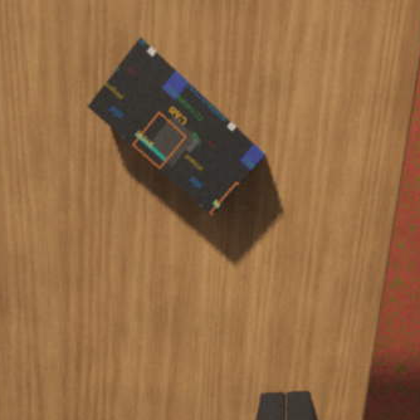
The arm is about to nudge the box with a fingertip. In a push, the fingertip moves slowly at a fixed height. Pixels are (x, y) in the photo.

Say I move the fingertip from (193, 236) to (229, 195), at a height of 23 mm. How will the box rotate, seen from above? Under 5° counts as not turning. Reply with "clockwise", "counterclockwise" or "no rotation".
counterclockwise
